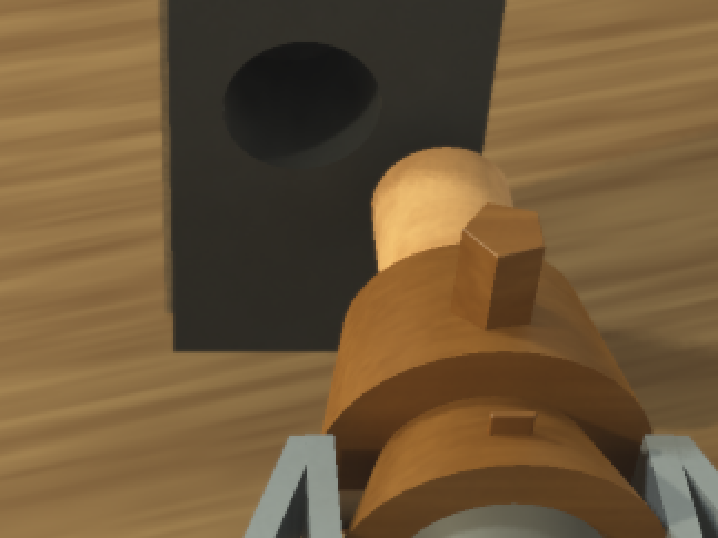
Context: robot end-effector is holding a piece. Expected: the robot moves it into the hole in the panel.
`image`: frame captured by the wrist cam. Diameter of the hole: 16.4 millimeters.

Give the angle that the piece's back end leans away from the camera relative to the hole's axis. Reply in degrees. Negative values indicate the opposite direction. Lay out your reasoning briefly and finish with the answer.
If it were straight, the piece would be seen about 41° from end-on
It's seen about 41° from end-on
Its back end leans 41 - 41 = 0°
Answer: 0
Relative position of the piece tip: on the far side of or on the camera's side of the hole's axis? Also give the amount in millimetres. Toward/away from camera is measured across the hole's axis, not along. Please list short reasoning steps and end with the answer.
Tip at (440, 198), hole at (301, 107)
Gap along the axis ≈ 5.1 mm
Pushed straight in, it lands at (435, 167)
Its miss has a component of 76.4 px away from the camera
Scale that way ≈ 7.47 px/mm
Offset = 76.4 / 7.47 = 10.2 mm
Answer: far side, 10.2 mm
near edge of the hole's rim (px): (291, 42)
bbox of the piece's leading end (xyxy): [374, 147, 505, 246]
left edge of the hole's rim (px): (223, 117)
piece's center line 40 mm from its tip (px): (487, 495)
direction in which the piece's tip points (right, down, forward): [0.00, -0.70, 0.71]
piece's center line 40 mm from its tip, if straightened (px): (487, 496)
